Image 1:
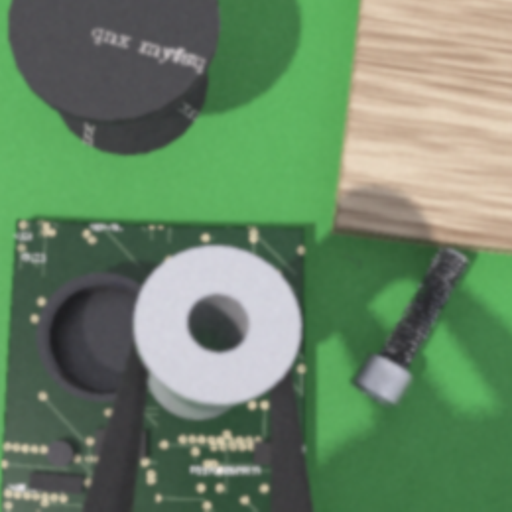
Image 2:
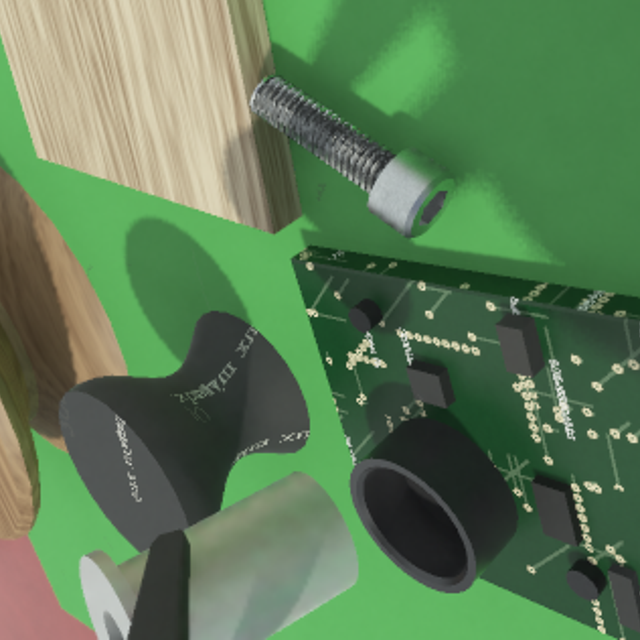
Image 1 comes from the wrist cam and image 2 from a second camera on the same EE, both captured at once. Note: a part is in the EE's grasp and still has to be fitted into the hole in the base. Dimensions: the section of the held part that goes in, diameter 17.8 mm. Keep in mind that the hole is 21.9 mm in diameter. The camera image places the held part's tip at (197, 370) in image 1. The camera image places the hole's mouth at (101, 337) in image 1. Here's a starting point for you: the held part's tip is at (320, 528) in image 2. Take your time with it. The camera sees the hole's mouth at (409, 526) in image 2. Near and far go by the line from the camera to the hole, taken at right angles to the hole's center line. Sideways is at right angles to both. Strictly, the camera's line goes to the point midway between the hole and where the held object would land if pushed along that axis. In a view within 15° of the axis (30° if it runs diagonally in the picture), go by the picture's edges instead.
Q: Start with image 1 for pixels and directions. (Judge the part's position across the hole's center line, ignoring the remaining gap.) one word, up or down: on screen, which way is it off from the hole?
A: down

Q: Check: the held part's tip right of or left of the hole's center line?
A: Right

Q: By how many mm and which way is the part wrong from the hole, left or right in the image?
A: 19.9 mm right

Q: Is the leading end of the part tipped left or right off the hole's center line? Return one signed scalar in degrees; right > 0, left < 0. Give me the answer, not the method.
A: -7

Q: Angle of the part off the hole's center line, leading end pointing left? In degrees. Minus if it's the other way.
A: 7

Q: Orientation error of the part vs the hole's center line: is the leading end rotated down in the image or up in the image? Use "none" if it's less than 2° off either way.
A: Down
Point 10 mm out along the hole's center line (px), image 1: (95, 333)
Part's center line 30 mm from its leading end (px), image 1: (215, 329)
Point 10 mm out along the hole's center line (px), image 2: (373, 563)
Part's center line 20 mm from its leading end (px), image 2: (205, 594)
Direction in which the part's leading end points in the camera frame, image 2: [0.84, -0.28, 0.45]
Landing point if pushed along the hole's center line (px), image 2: (413, 440)
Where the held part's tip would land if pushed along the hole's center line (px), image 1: (200, 373)
